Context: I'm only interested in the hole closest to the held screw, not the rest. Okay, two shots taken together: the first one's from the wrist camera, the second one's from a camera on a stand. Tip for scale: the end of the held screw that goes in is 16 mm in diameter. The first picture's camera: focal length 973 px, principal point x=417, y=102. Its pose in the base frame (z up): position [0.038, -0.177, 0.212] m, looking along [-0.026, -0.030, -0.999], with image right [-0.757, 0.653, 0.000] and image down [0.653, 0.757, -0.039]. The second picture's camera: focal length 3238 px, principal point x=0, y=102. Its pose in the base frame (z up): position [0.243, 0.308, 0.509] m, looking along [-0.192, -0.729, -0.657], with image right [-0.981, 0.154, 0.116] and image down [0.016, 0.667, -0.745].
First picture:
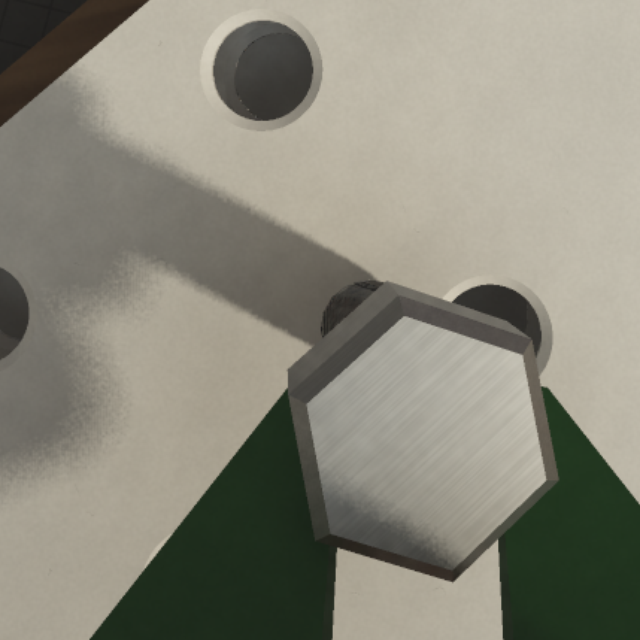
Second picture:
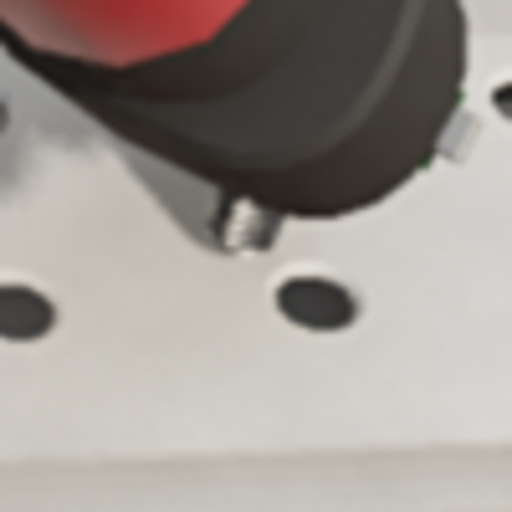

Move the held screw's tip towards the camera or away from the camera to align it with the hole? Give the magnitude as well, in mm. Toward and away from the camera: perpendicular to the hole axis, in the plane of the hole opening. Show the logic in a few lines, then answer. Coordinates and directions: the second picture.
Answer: The second picture: tip at x=240, y=230, hole at x=315, y=296
The first picture: tip at x=368, y=326, hole at x=490, y=337
Let g be the gap along the axis, d the offset away from the second picture's camera, and s the offset to the right in the second picture
s ≈ -18.5 mm
In the second picture it looks 9.4 mm out along the axis: 0.73 g + 0.69 d + 0.01 s = 9.4
In the first picture it looks -8.5 mm out along the axis: 0.21 g - 0.98 d + 0.03 s = -8.5
Solving: g = 4.5 mm, d = 9.1 mm
Answer: 9.1 mm towards
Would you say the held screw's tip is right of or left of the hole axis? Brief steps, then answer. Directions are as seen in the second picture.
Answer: Tip at x=240, y=230, hole at x=315, y=296
Gap along the axis ≈ 4.6 mm
Pushed straight in, it lands at x=236, y=246
Its miss has a component of 89.1 px left
Scale that way ≈ 4.82 px/mm
Offset = 89.1 / 4.82 = 18.5 mm
Answer: left
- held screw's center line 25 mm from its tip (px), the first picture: x=384, y=357
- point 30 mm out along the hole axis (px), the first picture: x=507, y=380
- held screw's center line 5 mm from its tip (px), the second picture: x=247, y=214
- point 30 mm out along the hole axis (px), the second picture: x=342, y=191
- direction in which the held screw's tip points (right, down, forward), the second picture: [-0.24, 0.69, 0.68]
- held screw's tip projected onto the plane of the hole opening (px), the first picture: x=370, y=321
